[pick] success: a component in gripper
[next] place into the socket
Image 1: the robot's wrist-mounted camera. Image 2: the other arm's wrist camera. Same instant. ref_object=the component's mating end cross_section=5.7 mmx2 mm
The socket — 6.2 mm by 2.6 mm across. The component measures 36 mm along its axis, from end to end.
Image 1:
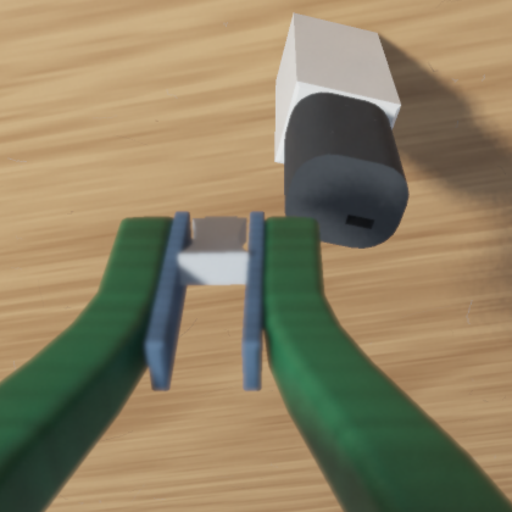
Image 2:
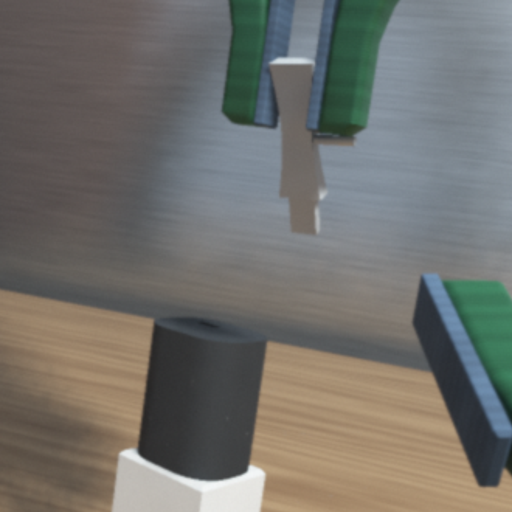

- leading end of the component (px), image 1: (221, 221)
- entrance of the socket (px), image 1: (359, 221)
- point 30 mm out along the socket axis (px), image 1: (374, 308)
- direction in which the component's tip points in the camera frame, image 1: [-0.05, -0.15, 0.99]
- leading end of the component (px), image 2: (305, 232)
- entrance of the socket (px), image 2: (207, 324)
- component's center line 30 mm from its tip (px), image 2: (296, 92)
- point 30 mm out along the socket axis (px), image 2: (223, 204)
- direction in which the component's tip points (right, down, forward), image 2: [0.13, 0.89, 0.43]
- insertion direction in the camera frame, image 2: [-0.13, 0.98, 0.12]
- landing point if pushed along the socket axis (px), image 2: (286, 359)
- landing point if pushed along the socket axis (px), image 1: (230, 149)
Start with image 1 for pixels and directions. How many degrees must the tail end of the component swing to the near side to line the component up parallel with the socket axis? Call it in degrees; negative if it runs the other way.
-23
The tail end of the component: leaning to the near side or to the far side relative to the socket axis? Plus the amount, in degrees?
near side, 23 degrees
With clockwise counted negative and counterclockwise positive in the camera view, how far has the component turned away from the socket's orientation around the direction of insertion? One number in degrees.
+14°
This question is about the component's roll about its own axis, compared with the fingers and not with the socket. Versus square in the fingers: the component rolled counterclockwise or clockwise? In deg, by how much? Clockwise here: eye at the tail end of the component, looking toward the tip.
counterclockwise, 1 degree
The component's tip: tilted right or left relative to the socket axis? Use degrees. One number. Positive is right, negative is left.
-4
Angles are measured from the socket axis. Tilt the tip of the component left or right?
Right
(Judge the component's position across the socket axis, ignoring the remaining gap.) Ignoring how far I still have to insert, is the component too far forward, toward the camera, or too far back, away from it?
It's too far forward.
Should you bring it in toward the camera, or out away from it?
Out away from it
